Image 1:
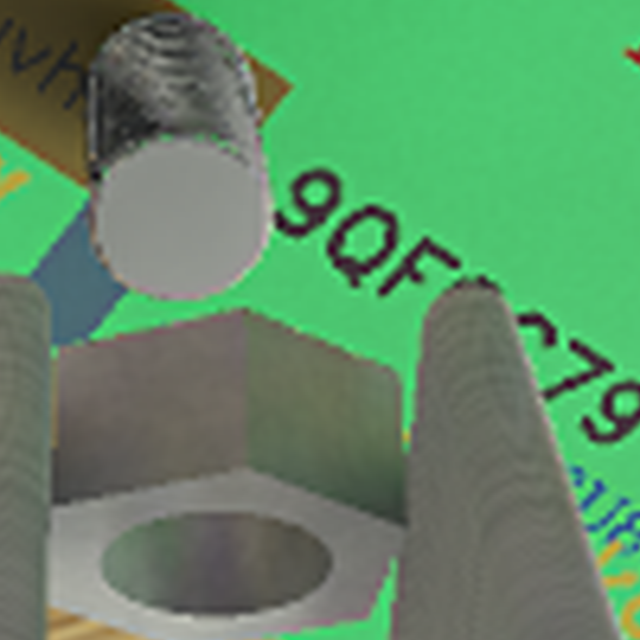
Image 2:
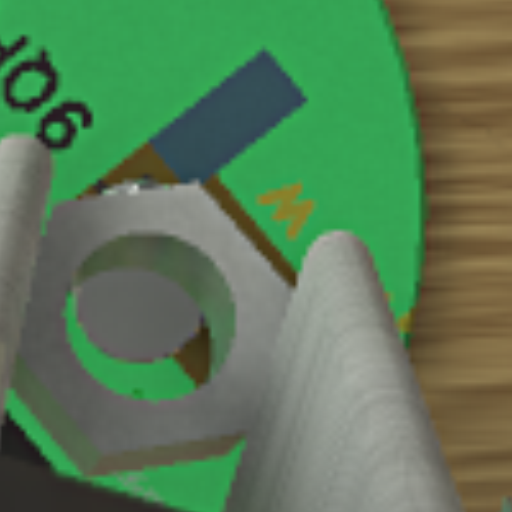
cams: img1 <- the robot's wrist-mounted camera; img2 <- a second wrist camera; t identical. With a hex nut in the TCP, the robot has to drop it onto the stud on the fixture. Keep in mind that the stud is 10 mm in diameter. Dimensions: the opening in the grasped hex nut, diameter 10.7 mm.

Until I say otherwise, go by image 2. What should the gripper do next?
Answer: Tilt the hex nut's back end 8 degrees left and 31 degrees to the far side, pivoting on its leading end. Move the hex nut 2 mm to the far side. Then push it straight on.
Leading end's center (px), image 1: [212, 406]
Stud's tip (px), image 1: [181, 221]
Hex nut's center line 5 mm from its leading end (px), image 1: [214, 498]
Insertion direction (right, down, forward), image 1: [0.04, -0.48, 0.88]
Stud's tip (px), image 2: [139, 302]
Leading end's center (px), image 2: [131, 347]
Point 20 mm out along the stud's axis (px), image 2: [137, 389]
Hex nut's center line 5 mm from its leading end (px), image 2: [142, 328]
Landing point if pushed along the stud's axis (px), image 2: [134, 275]
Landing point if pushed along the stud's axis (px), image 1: [196, 253]
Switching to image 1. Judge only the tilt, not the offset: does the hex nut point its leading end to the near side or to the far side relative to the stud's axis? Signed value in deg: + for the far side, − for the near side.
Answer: -32
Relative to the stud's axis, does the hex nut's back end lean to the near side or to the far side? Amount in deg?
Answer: 32 degrees to the far side
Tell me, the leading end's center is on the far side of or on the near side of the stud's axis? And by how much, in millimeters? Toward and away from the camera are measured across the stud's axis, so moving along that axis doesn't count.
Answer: 2 mm to the far side
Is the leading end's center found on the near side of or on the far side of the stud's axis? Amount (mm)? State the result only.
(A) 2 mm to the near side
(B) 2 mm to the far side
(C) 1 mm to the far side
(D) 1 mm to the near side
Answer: B
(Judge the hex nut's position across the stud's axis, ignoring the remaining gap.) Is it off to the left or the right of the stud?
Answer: right
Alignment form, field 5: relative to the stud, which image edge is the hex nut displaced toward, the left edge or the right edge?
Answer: Right edge
